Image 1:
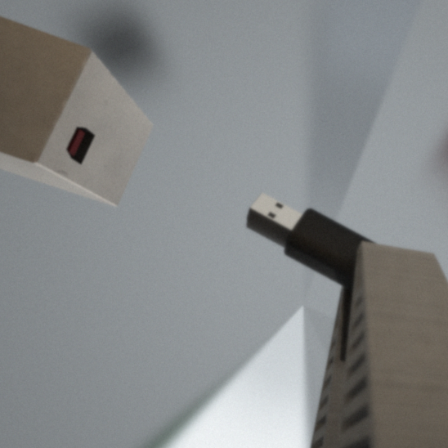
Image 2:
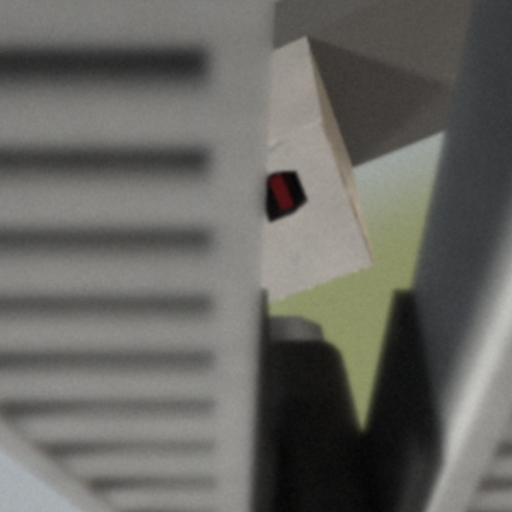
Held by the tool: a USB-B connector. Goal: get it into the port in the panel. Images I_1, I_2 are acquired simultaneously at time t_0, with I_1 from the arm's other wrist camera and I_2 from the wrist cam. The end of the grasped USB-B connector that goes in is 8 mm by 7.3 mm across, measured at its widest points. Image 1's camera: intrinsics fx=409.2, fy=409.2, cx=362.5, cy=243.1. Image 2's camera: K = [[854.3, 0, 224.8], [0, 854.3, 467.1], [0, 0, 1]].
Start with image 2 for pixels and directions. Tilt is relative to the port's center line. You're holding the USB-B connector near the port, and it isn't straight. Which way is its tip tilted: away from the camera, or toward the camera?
away
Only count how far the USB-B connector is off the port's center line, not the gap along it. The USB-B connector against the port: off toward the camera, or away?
toward the camera
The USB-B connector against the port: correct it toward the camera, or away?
away
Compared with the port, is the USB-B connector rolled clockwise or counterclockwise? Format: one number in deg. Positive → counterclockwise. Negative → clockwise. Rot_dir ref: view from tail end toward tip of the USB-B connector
-24
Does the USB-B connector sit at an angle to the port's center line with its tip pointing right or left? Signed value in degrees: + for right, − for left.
-1
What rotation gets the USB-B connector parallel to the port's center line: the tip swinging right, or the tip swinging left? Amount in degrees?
right, 1°
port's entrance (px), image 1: (80, 144)
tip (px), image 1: (254, 208)
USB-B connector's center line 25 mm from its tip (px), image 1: (341, 254)
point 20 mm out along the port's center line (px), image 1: (161, 171)
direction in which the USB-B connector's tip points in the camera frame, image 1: [-0.88, -0.47, 0.02]
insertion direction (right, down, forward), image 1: [-0.94, -0.32, -0.09]
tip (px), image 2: (292, 343)
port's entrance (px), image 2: (281, 194)
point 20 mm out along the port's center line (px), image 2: (287, 255)
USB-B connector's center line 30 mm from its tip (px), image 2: (310, 464)
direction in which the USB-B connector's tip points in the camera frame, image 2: [0.01, -0.54, 0.84]
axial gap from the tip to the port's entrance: 44.5 mm
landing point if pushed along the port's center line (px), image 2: (278, 188)
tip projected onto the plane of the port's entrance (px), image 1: (78, 148)
